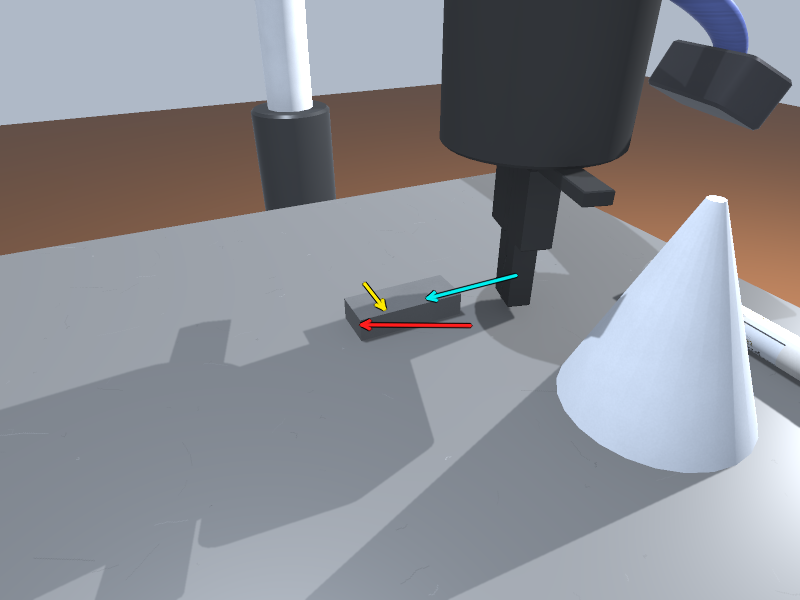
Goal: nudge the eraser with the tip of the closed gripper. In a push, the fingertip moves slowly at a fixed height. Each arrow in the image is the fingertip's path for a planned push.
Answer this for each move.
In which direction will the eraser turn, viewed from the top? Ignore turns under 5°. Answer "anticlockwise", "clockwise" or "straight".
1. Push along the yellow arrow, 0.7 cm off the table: anticlockwise
